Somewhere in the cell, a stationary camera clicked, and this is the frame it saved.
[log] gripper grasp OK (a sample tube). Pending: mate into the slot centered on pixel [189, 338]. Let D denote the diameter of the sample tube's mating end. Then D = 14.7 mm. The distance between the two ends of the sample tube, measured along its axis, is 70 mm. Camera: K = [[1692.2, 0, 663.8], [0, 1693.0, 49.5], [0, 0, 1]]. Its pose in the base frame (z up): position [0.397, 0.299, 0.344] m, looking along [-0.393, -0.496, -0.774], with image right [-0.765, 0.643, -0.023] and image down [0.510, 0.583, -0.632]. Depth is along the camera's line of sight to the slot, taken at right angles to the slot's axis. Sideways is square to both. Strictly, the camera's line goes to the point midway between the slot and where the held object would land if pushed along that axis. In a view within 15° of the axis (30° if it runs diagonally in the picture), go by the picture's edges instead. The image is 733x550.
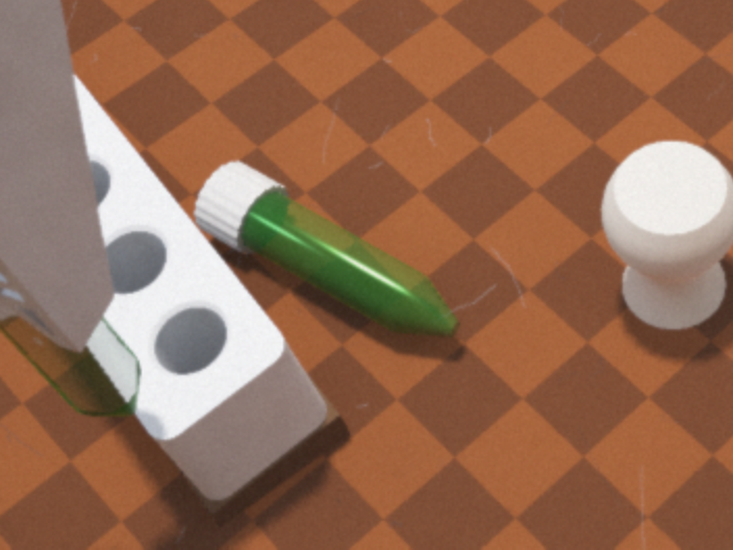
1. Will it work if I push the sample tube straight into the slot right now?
No. Shift the sample tube 17 mm to the right and 8 mm further from the camera. Then slide it straight in.

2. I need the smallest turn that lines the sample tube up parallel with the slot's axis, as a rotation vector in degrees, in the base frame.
[0, 0, 0]

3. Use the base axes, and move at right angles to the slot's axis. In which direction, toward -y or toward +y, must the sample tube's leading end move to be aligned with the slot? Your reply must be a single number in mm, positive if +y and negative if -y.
-8

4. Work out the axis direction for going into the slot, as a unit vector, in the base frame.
[-0.10, 0.00, -0.99]
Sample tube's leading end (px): [128, 408]
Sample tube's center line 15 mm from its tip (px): [99, 375]
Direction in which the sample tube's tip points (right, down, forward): [0.10, 0.58, 0.81]
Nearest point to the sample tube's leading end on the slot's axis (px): [179, 326]
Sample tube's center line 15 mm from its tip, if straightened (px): [99, 375]
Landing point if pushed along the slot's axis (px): [138, 419]
